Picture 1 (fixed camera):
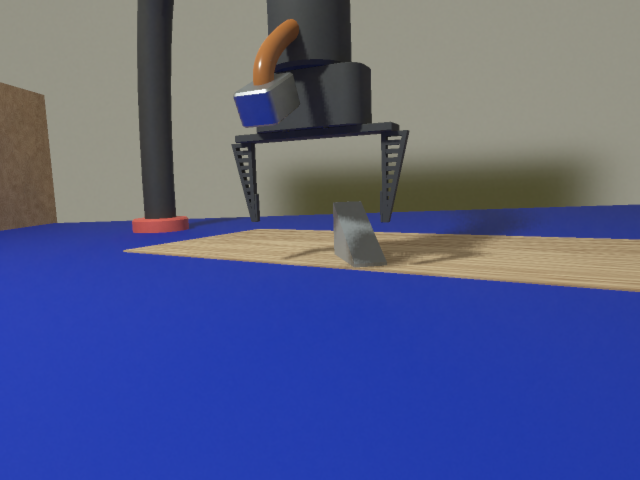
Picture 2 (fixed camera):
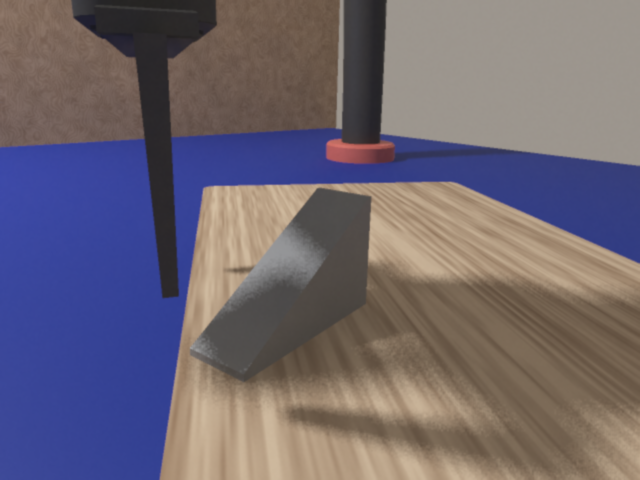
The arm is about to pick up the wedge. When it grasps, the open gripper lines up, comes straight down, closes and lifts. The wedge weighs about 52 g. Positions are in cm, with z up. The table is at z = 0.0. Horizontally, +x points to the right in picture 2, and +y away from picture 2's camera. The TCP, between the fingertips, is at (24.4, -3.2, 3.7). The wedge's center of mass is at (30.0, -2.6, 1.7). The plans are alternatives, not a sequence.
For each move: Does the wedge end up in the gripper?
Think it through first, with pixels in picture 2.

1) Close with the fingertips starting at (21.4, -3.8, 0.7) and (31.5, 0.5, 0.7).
Open fingertips: (90, 311) and (339, 275)
Their height above the table: 0.7 cm
Way in: clear.
The fingers overlap it by 4.3 cm from their tips.
They only catch its edge, so the first finger pushes it aside.
Answer: No.

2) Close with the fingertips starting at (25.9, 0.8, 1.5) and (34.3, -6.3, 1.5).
Open fingertips: (223, 255) and (426, 328)
Their height above the table: 1.5 cm
Way in: clear.
The fingers overlap it by 2.1 cm from their tips.
Width at the pads: 2.6 cm
Once gripped, the pads press on it head-on.
Weight: about 52 g
Center of mass: (305, 279), 0.1 cm horizontally from the middle of where it's gripped
The pads can hold that.
Answer: Yes.
